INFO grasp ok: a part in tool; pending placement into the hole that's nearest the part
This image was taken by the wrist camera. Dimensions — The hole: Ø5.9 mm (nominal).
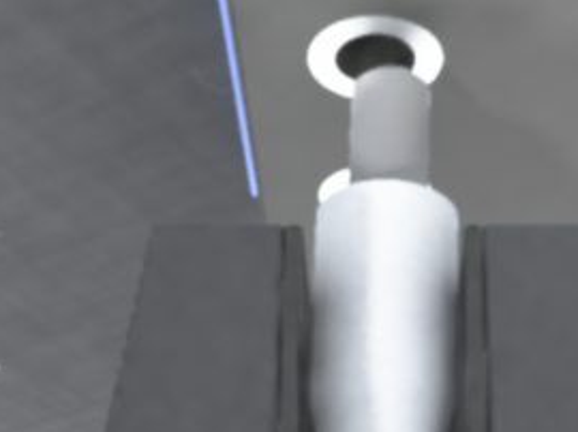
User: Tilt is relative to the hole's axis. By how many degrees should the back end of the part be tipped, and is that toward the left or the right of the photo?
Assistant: 2°, toward the right.

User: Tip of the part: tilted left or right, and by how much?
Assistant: Right by 2°

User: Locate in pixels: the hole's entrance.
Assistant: (375, 59)

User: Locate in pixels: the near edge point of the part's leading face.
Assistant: (391, 65)

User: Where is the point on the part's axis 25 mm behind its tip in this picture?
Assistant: (381, 409)

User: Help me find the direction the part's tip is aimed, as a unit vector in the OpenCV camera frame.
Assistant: [0.03, -0.94, 0.35]

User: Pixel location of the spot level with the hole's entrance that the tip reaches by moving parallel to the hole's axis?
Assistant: (391, 59)
